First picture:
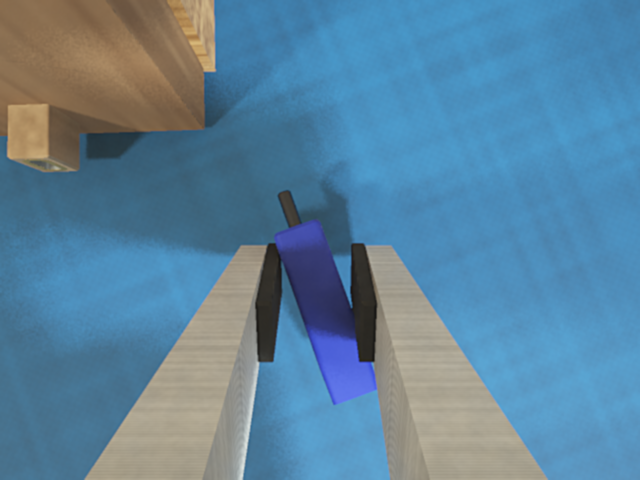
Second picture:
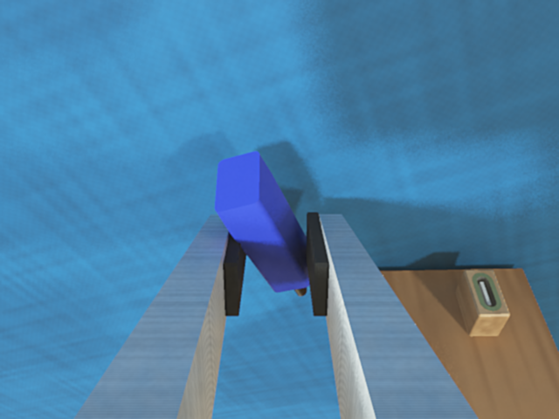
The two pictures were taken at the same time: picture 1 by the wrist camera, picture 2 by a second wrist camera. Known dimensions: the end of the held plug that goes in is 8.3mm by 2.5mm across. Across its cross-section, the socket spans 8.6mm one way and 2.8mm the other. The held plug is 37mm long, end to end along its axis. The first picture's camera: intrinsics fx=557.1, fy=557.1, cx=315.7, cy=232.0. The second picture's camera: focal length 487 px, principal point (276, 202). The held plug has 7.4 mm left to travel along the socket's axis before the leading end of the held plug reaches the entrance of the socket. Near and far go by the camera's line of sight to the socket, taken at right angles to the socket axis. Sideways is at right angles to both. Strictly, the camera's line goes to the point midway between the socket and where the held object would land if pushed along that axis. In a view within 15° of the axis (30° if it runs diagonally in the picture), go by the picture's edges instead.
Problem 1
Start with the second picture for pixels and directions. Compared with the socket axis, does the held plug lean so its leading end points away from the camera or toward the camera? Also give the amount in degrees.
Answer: Away, 12°

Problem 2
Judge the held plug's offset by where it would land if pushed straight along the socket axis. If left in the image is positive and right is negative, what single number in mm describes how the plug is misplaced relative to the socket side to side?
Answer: +40.9 mm

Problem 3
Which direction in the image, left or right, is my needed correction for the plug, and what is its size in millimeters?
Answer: Right, 40.9 mm

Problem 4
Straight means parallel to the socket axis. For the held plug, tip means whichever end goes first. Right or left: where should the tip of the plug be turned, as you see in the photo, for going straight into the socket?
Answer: left

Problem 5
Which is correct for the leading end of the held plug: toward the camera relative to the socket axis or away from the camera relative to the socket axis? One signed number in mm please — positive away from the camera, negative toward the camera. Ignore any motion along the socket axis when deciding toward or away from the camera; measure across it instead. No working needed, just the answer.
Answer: -16.8

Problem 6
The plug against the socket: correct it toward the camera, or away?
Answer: away
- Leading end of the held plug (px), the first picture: (284, 196)
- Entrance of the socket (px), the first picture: (45, 165)
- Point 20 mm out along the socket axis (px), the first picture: (45, 273)
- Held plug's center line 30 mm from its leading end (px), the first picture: (341, 354)
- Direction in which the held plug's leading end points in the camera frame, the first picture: [-0.34, -0.93, 0.16]
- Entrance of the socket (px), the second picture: (486, 291)
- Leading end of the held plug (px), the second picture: (301, 280)
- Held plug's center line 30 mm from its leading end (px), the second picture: (252, 203)
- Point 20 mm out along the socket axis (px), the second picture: (513, 237)
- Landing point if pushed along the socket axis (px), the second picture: (301, 298)
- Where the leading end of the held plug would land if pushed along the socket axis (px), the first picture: (283, 156)
